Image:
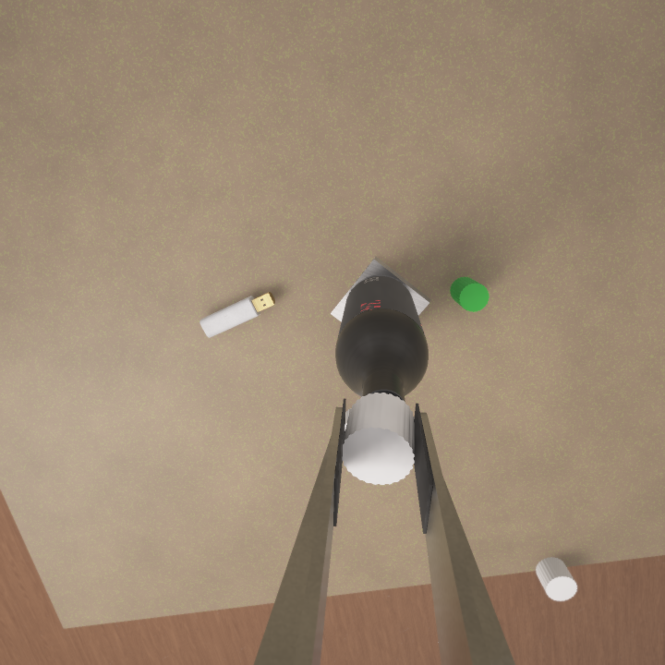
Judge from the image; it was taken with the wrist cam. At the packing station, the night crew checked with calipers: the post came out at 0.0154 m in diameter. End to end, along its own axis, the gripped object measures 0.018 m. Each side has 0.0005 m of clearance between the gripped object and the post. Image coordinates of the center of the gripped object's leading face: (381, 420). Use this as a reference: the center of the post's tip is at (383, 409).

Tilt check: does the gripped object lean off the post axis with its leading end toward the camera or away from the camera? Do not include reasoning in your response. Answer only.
Toward
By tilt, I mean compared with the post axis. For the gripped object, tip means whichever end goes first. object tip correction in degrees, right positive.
-5
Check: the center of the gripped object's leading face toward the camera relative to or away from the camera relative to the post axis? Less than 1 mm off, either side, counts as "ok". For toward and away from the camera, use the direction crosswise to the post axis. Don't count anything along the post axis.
Toward
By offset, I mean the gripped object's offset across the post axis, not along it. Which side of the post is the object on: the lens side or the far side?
the lens side
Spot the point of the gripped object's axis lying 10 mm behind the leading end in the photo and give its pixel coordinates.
(379, 439)
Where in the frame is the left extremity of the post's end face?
(361, 410)
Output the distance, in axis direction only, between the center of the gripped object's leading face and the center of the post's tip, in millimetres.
10 mm
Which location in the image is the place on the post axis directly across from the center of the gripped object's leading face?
(384, 425)
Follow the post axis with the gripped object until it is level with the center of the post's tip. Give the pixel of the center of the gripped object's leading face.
(380, 404)
